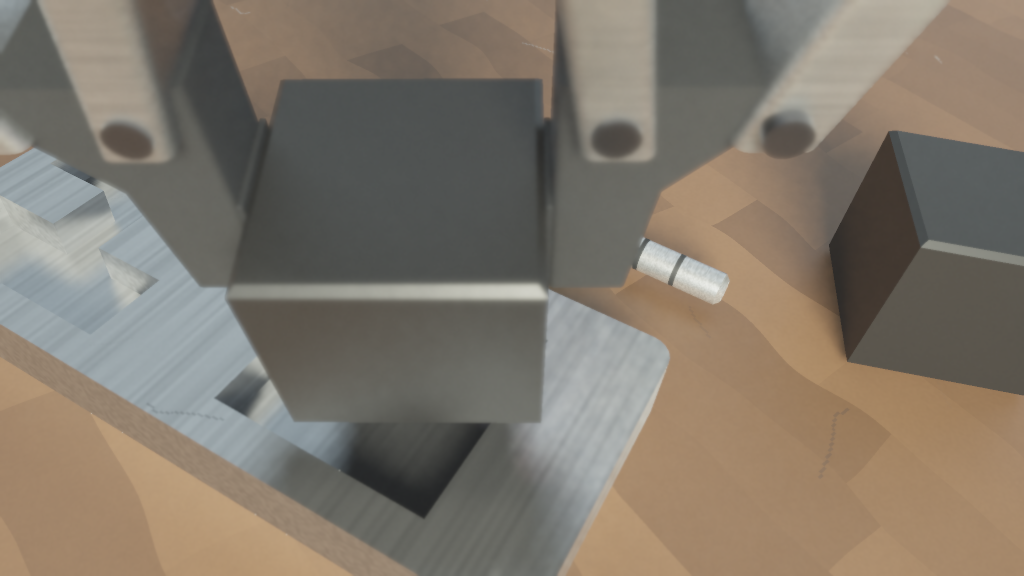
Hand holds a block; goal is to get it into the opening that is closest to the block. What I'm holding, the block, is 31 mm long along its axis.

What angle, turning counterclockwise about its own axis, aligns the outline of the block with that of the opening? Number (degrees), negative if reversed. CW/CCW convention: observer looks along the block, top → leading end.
-29
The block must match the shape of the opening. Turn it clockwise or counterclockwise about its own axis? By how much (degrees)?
29° clockwise
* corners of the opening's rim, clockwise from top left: (213, 398), (363, 252), (548, 340), (424, 519)
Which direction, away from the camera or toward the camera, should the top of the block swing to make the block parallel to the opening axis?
away
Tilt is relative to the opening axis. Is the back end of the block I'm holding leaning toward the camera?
Yes.
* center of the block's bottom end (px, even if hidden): (426, 321)
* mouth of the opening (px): (389, 367)
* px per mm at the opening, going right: 6.7
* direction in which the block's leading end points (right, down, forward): [0.01, 0.57, 0.82]
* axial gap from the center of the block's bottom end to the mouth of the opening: 1.1 cm
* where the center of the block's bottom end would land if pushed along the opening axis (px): (425, 368)
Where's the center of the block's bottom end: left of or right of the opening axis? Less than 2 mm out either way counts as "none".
right
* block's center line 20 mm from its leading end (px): (410, 233)
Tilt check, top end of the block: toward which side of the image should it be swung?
Right
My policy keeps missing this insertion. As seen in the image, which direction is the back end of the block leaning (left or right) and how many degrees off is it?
Left, 6 degrees
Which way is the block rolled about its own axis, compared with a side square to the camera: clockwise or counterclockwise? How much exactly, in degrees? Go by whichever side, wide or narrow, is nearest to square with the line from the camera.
13° clockwise
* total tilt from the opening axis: 11°
